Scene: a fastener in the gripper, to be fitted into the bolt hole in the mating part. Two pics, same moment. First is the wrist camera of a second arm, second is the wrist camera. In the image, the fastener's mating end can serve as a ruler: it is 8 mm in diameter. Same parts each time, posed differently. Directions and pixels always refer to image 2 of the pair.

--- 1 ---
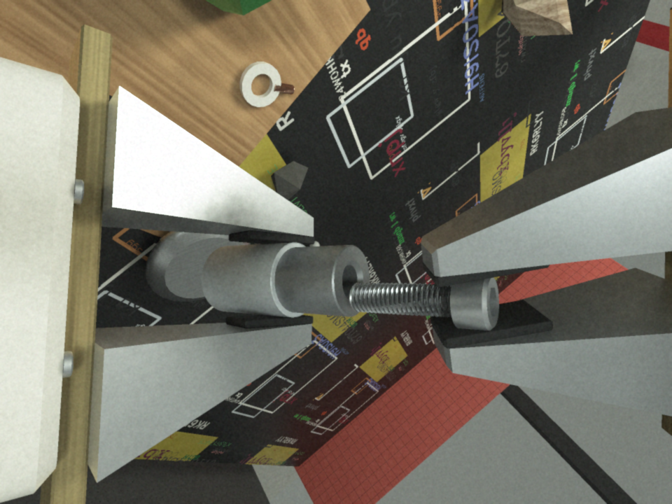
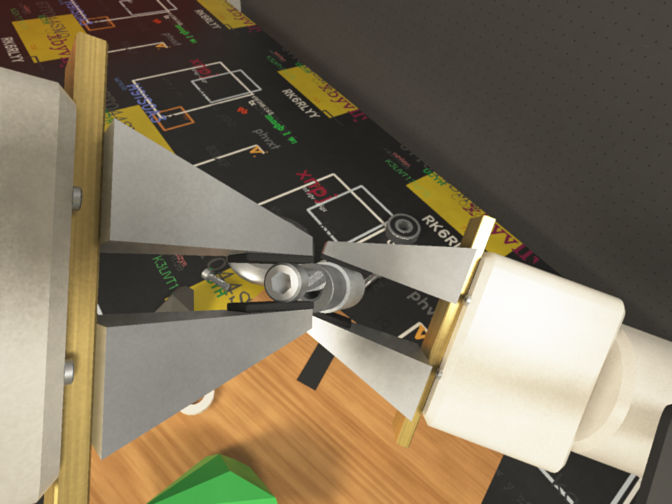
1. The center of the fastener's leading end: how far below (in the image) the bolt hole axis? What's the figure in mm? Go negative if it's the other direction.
-3.0
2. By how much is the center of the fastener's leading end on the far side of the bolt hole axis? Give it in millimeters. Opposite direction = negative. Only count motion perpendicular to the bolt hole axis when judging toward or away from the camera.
-4.3
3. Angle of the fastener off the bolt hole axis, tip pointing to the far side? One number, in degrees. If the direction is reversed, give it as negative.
1

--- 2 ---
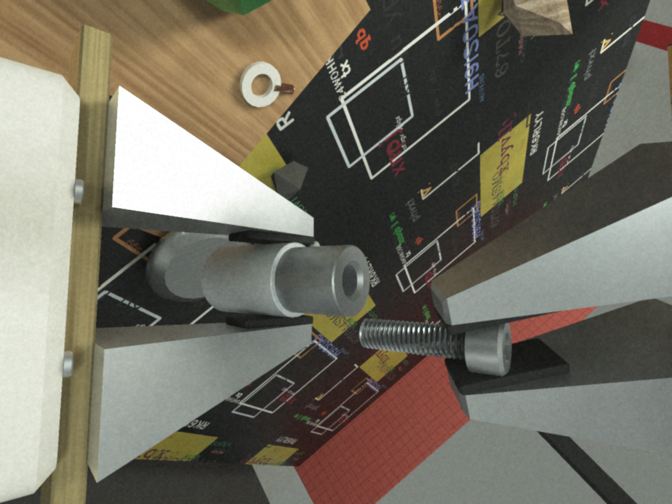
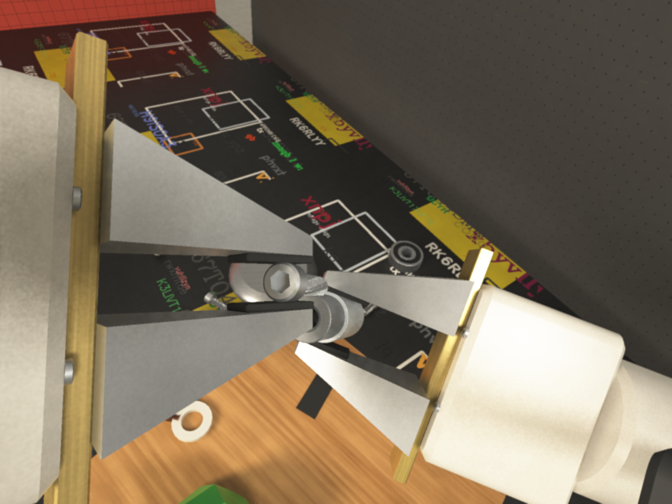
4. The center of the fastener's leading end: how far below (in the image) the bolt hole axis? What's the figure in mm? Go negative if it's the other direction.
-12.4
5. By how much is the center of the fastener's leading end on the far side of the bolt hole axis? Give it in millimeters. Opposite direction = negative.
-6.5
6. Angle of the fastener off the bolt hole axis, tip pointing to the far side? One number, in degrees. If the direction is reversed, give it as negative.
0
